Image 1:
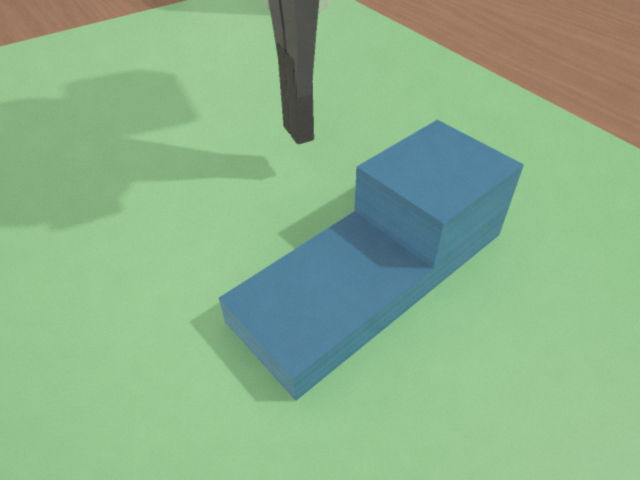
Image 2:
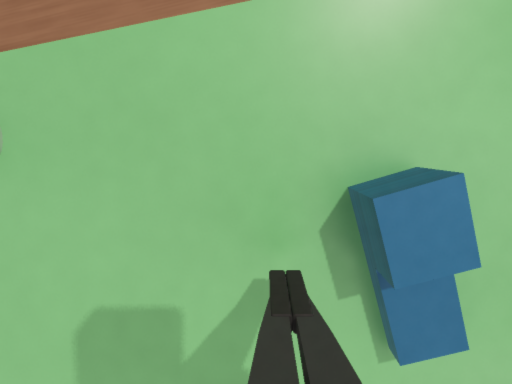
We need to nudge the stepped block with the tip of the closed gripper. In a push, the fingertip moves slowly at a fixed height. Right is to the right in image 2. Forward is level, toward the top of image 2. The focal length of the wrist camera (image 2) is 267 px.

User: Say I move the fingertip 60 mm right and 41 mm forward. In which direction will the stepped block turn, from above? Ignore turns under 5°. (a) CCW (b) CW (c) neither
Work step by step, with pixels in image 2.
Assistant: The push goes from (285, 277) to (406, 202).
In image 2, it goes mostly right.
The center of mass is at (410, 253). Projected to the push's height, it's at (417, 258).
The push's line passes above the center of mass.
Pushing right, above the center of mass, turns it clockwise.
Answer: b
